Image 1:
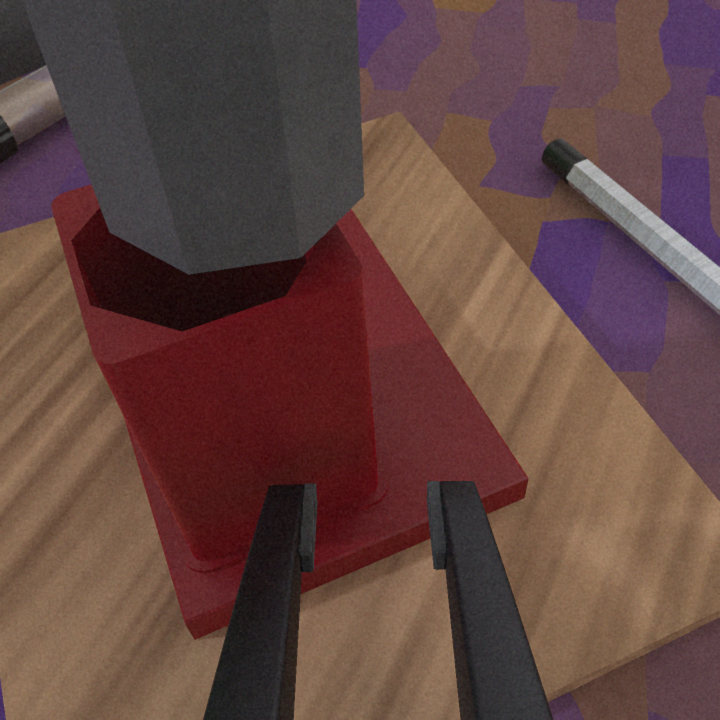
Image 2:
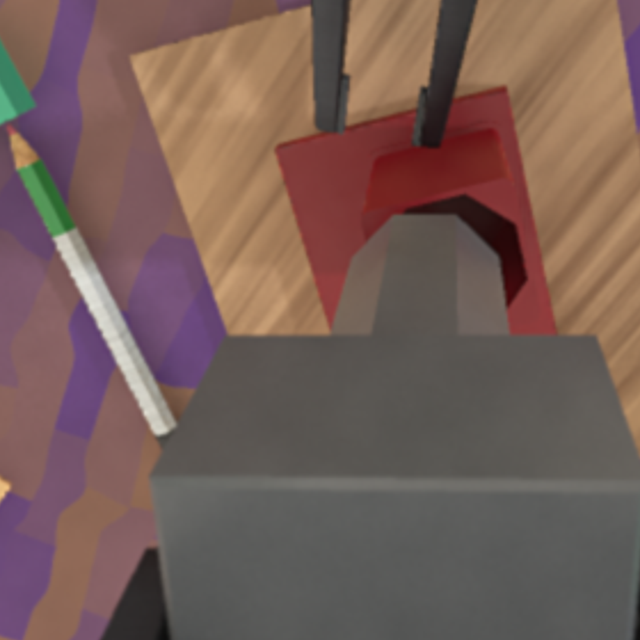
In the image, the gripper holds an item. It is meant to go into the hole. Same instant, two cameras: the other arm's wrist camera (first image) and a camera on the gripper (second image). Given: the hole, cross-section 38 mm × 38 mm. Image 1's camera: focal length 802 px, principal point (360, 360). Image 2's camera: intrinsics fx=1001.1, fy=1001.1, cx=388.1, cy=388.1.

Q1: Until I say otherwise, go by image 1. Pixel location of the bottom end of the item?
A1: (234, 180)
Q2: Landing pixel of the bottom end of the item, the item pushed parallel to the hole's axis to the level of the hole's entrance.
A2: (243, 218)
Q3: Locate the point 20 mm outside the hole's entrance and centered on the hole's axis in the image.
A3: (168, 126)
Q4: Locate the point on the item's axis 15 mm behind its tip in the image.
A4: (217, 94)
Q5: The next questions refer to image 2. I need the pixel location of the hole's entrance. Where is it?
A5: (452, 268)
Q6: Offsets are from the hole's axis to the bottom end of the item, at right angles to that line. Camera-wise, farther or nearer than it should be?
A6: Farther
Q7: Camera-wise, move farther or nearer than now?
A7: Nearer
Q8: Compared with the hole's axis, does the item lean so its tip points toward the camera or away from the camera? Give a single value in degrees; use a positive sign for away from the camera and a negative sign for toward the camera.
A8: 1
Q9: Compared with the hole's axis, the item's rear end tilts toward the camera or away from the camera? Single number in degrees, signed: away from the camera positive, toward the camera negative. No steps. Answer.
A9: -1
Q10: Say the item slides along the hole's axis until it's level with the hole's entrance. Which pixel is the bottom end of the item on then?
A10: (425, 275)
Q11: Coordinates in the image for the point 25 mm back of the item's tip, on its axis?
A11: (422, 320)
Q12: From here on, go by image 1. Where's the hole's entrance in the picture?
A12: (198, 233)
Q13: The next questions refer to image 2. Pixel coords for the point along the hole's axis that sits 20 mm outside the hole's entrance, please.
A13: (454, 294)
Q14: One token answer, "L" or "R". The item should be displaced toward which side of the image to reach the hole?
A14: R
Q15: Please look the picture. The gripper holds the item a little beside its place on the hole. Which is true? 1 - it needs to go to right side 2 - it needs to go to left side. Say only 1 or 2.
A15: 1
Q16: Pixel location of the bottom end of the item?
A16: (425, 285)
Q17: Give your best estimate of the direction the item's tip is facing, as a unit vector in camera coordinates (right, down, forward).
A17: [0.06, -0.42, 0.90]
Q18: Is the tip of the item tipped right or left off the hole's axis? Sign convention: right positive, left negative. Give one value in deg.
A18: 1
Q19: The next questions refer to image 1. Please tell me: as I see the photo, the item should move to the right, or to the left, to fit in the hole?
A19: To the left
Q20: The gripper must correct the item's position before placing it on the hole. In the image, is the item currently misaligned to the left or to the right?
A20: To the right
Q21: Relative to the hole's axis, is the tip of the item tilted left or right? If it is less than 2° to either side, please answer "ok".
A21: ok
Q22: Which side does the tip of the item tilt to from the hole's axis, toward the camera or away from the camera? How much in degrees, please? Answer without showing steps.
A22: Away, 1°
